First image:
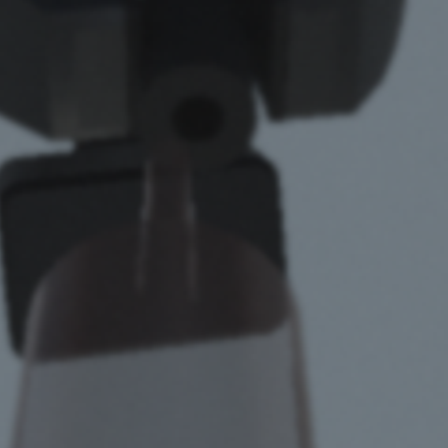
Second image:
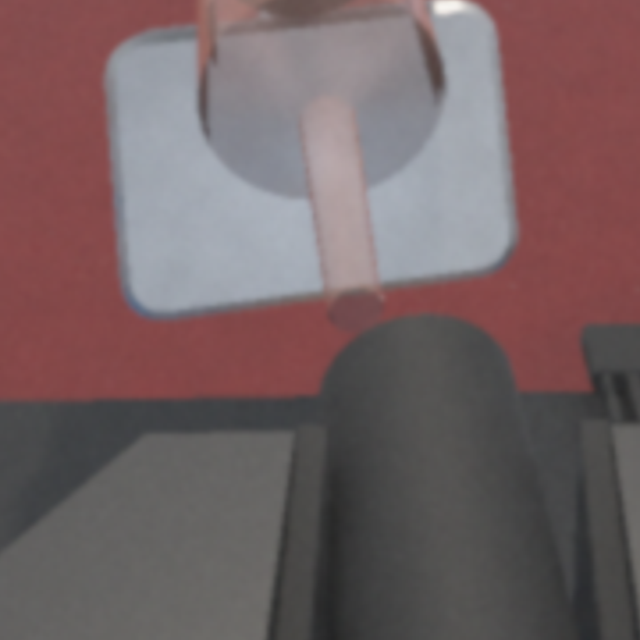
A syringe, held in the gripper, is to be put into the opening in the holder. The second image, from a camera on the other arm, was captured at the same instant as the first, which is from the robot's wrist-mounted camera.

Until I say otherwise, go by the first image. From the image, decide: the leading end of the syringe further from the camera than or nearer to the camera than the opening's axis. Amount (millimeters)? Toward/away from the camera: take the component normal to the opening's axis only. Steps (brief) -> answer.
The first image: tip at (169,155), opening at (198,119)
The second image: tip at (355,310), opening at (417,396)
Let g be the gap along the axis, d the offset away from the first image's camera, and s the offset to the right in the first image
s ≈ -2.6 mm
In the first image it looks 2.7 mm out along the axis: 0.46 g + 0.89 d + 0.02 s = 2.7
In the second image it looks 5.2 mm out along the axis: 0.67 g + 0.74 d - 0.09 s = 5.2
Solving: g = 9.3 mm, d = -1.7 mm
So: 1.7 mm nearer
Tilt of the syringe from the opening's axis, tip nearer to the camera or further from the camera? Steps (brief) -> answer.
Tip at (169,155)
30 mm back along its center line: (163,403)
If it were straight, that would be at (176,389)
The difference has a component of 14.1 px further from the camera
At about 12.91 px/mm, that's 14.1 / 12.91 = 1.1 mm
Its tail end leans asin(1.1 / 30) = 2° that way, so its tip points nearer to the camera
So: nearer
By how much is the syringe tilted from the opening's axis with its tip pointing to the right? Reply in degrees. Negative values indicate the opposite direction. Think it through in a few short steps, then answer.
Tip at (169,155)
30 mm back along its center line: (163,403)
If it were straight, that would be at (176,389)
The difference has a component of 14.0 px to the left
At about 16.0 px/mm, that's 14.0 / 16.0 = 0.9 mm
Its tail end leans asin(0.9 / 30) = 2° that way, so its tip points to the right
So: +2
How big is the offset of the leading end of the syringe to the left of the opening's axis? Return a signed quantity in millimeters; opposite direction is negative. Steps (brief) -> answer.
Tip at (169,155), opening at (198,119)
Gap along the axis ≈ 9.5 mm
Pushed straight in, it lands at (167,101)
Its miss has a component of 30.0 px to the left
Scale that way ≈ 11.66 px/mm
Offset = 30.0 / 11.66 = 2.6 mm
So: +2.6
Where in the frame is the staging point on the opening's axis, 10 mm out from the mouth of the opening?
(202,176)
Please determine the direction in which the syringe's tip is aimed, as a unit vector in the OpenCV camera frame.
[0.00, -0.47, 0.88]
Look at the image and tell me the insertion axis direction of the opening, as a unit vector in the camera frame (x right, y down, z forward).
[-0.03, -0.44, 0.90]
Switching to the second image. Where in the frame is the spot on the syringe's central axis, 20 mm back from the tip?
(326,118)
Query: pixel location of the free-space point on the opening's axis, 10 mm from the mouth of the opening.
(398,275)
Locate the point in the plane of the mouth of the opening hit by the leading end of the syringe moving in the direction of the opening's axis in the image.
(368,428)
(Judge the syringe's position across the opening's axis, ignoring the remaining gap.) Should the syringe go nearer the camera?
Yes
